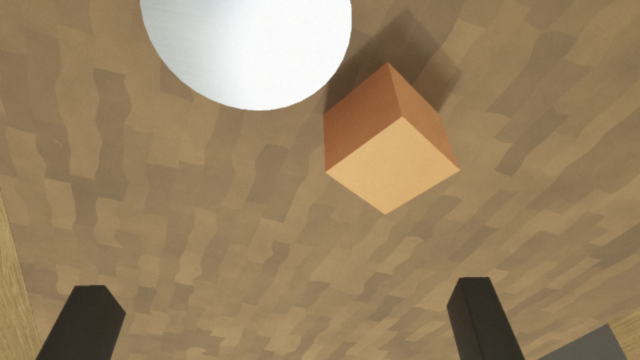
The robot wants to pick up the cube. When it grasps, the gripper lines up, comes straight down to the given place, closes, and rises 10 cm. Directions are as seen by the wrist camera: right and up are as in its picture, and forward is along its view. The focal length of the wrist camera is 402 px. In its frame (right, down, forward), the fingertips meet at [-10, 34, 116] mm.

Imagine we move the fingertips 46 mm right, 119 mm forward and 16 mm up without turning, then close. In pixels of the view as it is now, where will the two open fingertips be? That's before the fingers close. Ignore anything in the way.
[298, 212] and [463, 208]

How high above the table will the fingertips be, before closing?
45 mm

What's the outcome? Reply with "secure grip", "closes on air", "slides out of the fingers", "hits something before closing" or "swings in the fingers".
slides out of the fingers

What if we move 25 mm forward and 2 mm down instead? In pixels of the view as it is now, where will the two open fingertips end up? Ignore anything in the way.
[153, 284] and [428, 278]
